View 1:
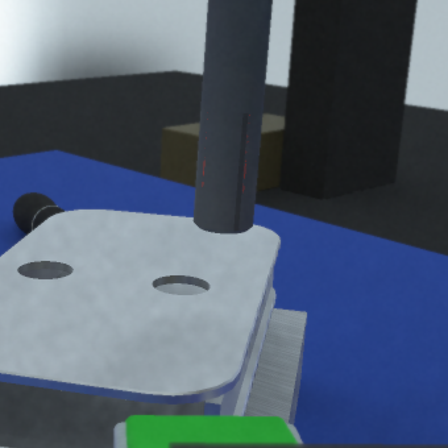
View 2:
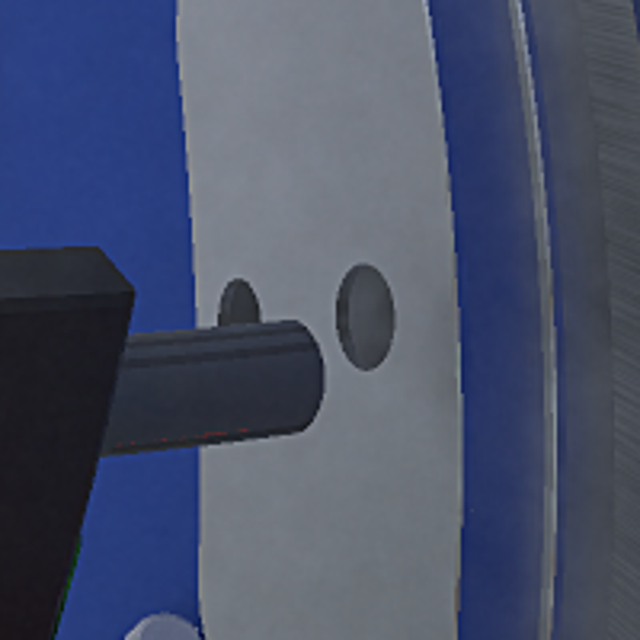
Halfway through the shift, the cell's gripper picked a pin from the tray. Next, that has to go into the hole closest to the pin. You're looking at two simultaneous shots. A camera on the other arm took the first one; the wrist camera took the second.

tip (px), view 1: [222, 226]
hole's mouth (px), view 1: [181, 284]
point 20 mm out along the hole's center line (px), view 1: [185, 206]
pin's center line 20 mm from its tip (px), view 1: [229, 141]
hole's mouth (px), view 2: [364, 317]
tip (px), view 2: [298, 376]
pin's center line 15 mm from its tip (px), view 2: [193, 388]
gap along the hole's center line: 18 mm
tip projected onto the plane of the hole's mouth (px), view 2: [409, 359]
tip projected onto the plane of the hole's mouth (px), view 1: [218, 297]
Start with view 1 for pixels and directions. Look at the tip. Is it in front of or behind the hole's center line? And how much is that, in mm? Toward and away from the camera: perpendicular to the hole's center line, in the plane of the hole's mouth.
7 mm in front
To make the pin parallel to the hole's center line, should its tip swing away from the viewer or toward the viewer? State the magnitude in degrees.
0°
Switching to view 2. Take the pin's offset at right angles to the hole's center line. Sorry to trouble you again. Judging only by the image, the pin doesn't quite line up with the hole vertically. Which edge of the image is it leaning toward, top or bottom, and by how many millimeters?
Bottom, 6 mm
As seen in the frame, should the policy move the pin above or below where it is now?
Above
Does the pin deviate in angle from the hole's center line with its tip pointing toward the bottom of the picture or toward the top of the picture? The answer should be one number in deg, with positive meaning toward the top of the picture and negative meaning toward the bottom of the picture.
-1
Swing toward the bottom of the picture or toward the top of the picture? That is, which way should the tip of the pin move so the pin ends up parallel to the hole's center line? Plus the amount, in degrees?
1° up
